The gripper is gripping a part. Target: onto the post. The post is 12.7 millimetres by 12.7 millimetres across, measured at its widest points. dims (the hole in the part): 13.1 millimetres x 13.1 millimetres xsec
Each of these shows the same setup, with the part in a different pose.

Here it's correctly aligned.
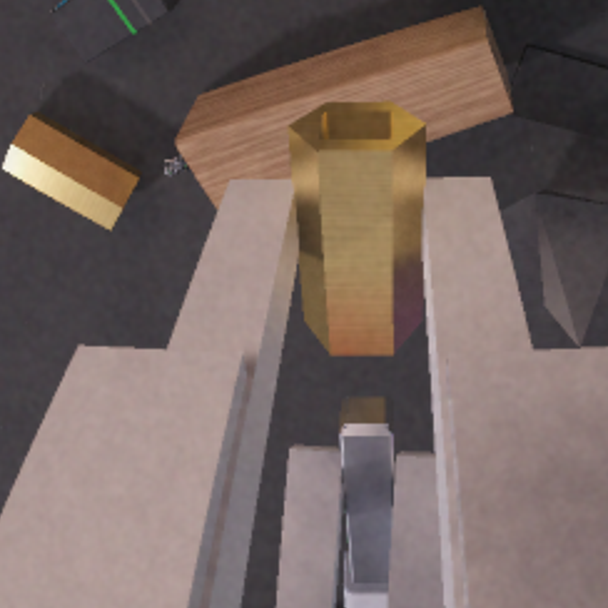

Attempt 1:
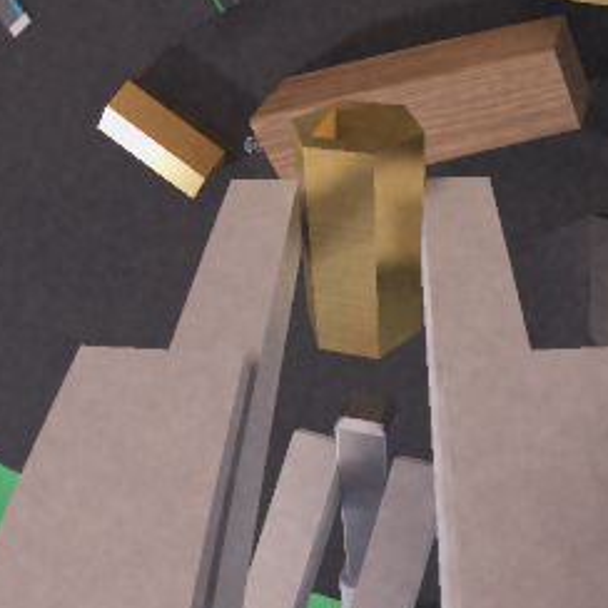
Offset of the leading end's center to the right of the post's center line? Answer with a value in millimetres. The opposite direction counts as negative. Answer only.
0.0
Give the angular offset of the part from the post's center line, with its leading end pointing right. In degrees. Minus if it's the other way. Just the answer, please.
0
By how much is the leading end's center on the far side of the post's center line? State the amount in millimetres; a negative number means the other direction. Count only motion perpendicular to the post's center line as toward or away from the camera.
-0.1
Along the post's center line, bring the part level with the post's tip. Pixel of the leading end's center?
x=366, y=407
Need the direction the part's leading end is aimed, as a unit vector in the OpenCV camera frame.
[0.02, 0.87, 0.48]

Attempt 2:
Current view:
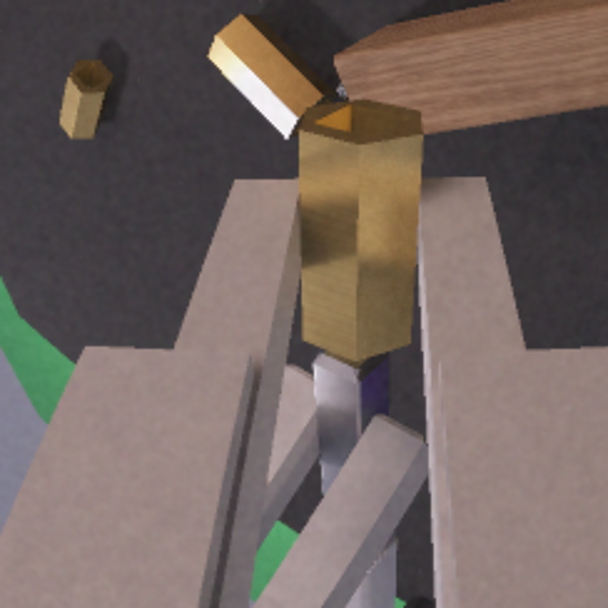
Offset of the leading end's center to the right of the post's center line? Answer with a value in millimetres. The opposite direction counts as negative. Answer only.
1.5
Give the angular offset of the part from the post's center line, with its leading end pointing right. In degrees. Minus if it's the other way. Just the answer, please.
-2
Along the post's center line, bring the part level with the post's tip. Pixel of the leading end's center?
x=358, y=350
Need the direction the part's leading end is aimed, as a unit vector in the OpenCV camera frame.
[-0.03, 0.91, 0.42]

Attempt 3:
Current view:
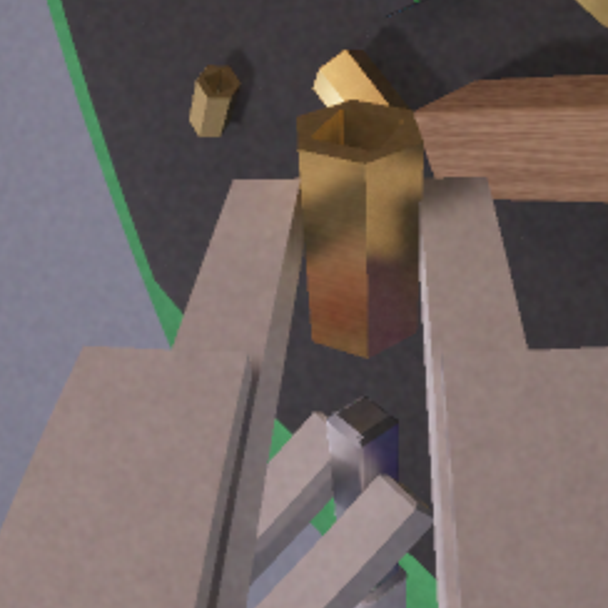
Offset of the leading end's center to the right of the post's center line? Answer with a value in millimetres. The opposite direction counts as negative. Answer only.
0.8
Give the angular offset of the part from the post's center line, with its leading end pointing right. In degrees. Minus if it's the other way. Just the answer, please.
-1
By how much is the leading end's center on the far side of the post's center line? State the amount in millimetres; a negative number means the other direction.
3.8
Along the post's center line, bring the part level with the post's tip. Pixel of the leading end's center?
x=365, y=403
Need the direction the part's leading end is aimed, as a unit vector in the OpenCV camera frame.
[0.00, 0.85, 0.53]

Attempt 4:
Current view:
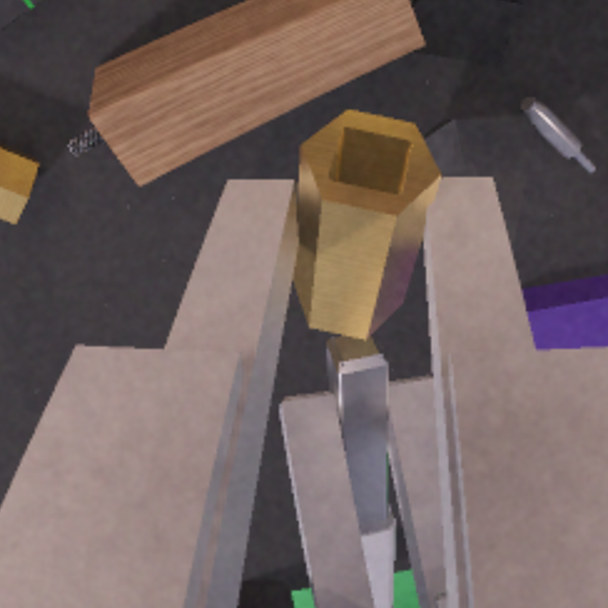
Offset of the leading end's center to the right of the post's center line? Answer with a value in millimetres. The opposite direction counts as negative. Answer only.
-1.8
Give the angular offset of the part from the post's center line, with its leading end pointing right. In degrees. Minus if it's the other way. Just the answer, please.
-6
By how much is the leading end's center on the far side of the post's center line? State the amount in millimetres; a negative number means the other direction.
-0.3
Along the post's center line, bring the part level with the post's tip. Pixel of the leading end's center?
x=349, y=347
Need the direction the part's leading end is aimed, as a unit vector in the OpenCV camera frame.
[-0.13, 0.62, 0.77]

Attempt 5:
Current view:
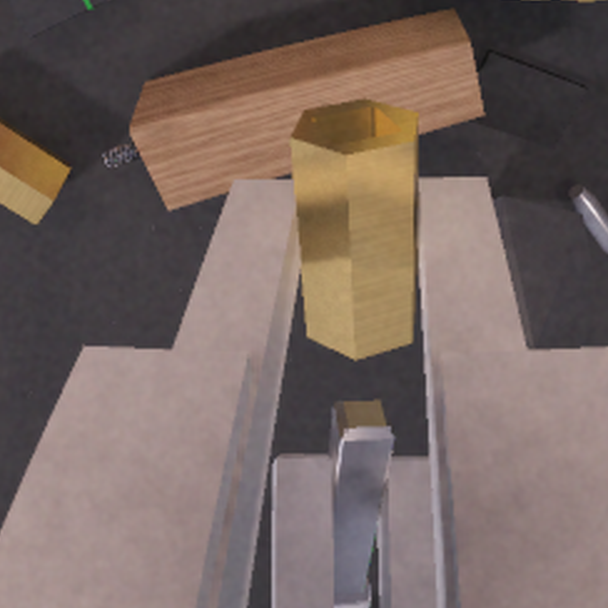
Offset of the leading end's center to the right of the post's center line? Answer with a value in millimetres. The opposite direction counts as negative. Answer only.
-3.3
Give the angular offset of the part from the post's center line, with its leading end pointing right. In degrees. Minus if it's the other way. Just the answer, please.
8
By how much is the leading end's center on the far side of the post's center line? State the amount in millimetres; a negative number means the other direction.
4.3
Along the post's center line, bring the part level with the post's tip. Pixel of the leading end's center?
x=352, y=399
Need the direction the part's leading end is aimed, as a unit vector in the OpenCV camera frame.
[0.01, 0.88, 0.48]

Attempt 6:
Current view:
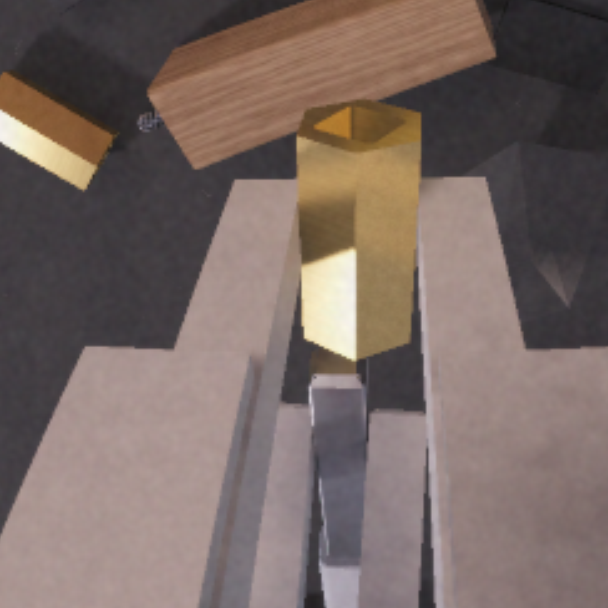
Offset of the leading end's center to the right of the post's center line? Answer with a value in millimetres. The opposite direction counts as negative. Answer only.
5.1
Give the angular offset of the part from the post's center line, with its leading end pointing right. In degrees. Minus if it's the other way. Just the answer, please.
-2
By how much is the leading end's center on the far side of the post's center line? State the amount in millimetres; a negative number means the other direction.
0.6
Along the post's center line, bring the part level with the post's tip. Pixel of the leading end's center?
x=360, y=358
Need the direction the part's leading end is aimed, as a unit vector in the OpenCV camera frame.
[-0.02, 0.88, 0.47]

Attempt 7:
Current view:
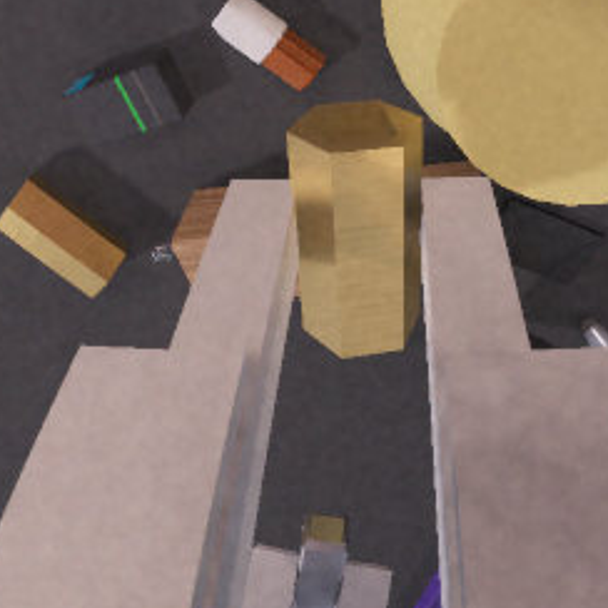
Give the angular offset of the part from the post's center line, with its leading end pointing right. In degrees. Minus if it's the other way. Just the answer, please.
10
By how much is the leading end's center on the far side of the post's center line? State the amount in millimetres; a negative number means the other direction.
5.1
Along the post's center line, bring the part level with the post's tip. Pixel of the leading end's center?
x=327, y=514
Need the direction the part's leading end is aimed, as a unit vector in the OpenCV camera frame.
[0.01, 0.88, 0.48]
